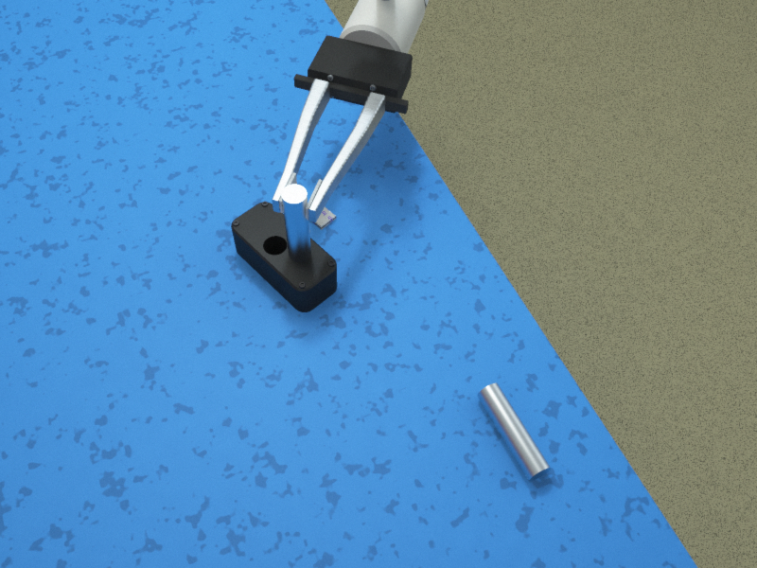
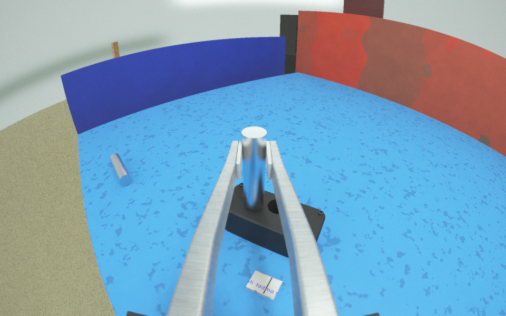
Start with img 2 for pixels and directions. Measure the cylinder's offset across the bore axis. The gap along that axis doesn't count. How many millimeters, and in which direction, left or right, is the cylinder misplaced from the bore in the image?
20.8 mm, left
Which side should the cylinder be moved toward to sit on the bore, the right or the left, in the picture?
right
